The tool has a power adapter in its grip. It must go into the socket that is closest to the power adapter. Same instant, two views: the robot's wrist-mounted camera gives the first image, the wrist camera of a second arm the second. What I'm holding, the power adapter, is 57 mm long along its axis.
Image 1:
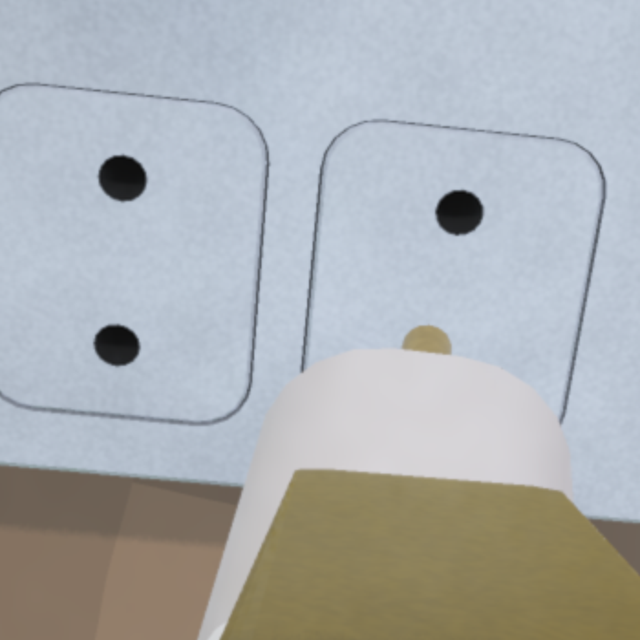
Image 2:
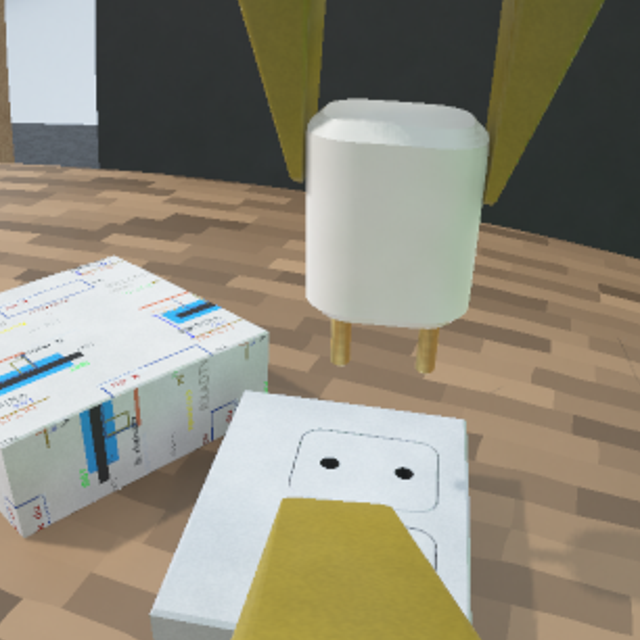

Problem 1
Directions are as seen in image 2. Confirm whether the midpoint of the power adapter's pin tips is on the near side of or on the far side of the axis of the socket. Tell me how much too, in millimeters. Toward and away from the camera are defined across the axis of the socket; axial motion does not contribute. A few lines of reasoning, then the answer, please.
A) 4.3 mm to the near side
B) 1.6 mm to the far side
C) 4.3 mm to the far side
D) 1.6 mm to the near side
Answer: Image 2: tip at [382, 365], socket at [366, 468]
Image 1: tip at [415, 442], socket at [447, 296]
Let g be the gap along the axis, d the offset away from image 2's camera, and s the offset to the right in image 2
s ≈ 0.5 mm
In image 2 it looks 23.3 mm out along the axis: 0.8 g + 0.61 d = 23.3
In image 1 it looks -4.3 mm across the axis (right is positive): 0.98 d - 0.21 s = -4.3
Solving: g = 32.4 mm, d = -4.3 mm
So: A

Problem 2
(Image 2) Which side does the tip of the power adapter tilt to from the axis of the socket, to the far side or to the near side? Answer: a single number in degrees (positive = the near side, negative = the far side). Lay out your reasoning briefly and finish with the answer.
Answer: If it were straight, the power adapter would be seen about 61° from end-on
It's seen about 56° from end-on
Its rear end leans 61 - 56 = 5° to the near side, so its tip points to the far side
So: -5

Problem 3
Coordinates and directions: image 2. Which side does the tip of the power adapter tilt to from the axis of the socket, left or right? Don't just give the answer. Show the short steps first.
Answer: Tip at [382, 365]
50 mm back along its center line: [397, 149]
If it were straight, that would be at [408, 145]
The difference has a component of 10.7 px left
At about 5.24 px/mm, that's 10.7 / 5.24 = 2.0 mm
Its rear end leans asin(2.0 / 50) = 2° that way, so its tip points right
So: Right

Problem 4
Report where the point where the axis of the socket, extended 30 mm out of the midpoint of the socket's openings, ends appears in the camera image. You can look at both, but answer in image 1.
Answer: [461, 428]

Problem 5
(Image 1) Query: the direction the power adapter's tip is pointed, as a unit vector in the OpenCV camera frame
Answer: [0.07, -0.47, 0.88]

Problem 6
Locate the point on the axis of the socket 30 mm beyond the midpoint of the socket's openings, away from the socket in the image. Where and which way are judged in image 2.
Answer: [380, 365]

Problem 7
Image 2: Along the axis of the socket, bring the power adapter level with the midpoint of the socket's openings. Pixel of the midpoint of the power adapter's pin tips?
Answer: [367, 478]

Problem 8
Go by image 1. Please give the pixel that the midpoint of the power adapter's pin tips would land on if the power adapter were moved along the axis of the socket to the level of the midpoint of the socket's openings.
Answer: [407, 297]

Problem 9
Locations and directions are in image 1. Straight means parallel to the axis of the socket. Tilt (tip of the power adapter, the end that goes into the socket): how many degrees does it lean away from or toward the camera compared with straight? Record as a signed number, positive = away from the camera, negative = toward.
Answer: 3°

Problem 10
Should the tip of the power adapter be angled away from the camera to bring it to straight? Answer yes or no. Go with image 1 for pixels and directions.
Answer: no

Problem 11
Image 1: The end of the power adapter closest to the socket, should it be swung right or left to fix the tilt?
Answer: It should be swung left.
